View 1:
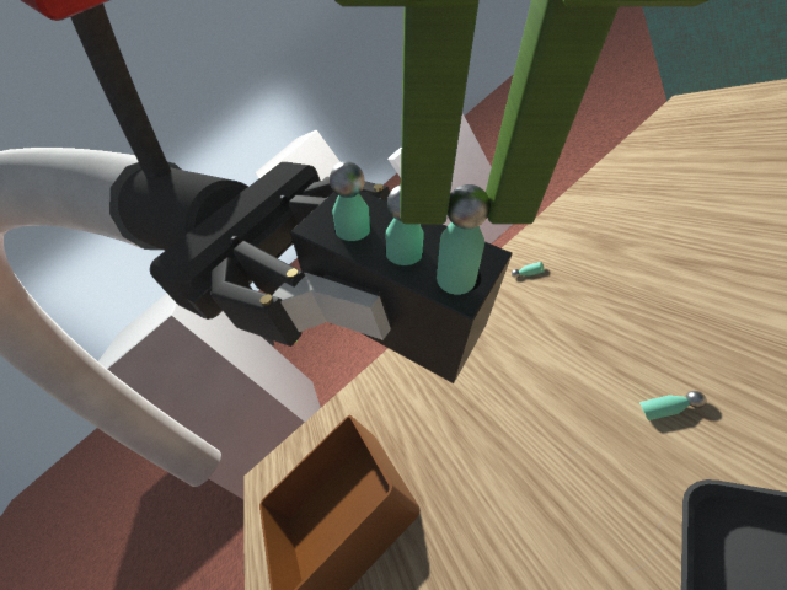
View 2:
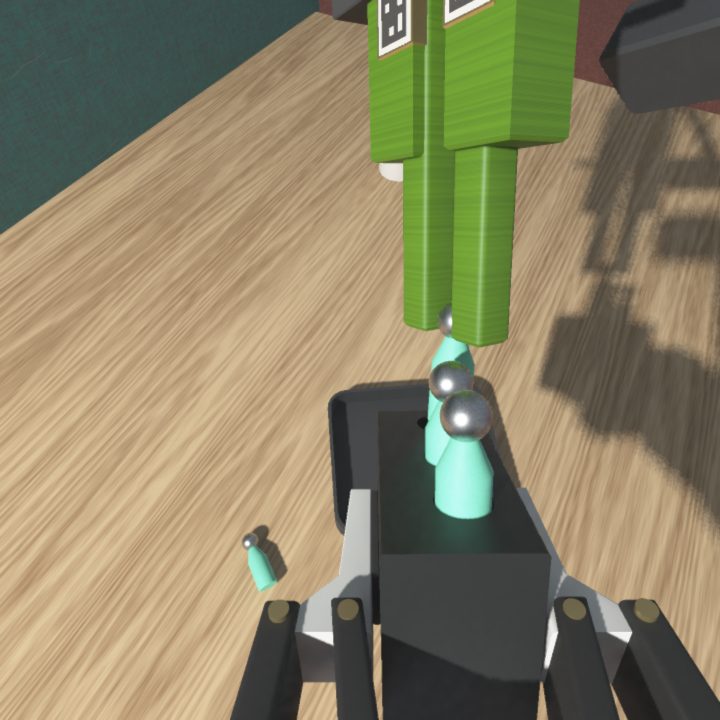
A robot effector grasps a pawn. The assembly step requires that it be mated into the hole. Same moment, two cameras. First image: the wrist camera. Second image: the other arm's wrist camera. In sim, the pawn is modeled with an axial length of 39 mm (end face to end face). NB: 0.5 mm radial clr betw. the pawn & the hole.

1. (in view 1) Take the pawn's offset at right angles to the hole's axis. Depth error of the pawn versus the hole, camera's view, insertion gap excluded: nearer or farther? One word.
nearer
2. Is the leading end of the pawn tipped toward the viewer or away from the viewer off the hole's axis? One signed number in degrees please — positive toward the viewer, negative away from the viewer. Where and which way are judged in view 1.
-3
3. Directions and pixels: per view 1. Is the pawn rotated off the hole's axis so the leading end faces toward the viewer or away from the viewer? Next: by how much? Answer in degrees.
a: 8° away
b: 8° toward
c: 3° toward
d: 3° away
d
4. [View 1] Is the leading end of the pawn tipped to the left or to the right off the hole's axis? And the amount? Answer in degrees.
Right, 1°
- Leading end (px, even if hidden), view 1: (456, 279)
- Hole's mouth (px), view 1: (461, 276)
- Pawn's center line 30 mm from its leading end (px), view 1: (466, 214)
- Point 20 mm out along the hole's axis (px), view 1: (470, 234)
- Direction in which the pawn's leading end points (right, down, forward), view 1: [0.04, 0.55, 0.83]
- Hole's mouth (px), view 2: (438, 423)
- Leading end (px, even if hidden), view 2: (448, 420)
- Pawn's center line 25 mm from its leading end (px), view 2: (454, 345)
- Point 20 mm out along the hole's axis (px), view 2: (439, 363)
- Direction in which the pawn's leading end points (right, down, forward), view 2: [-0.03, 0.96, 0.28]
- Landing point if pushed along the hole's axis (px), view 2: (448, 423)
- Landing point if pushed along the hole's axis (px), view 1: (455, 281)
